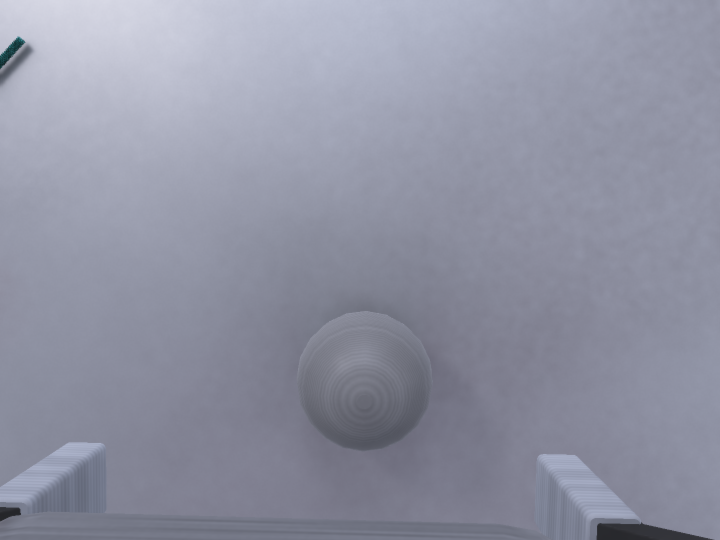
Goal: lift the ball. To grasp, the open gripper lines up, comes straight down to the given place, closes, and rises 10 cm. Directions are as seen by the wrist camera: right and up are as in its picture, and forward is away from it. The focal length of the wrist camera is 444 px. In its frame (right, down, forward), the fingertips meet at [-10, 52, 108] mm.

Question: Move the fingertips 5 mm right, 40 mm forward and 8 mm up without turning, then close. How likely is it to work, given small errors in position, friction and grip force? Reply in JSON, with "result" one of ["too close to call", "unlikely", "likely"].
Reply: {"result": "too close to call"}

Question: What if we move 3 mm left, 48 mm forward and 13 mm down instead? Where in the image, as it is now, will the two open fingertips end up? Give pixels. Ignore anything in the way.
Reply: [176, 451] and [473, 458]
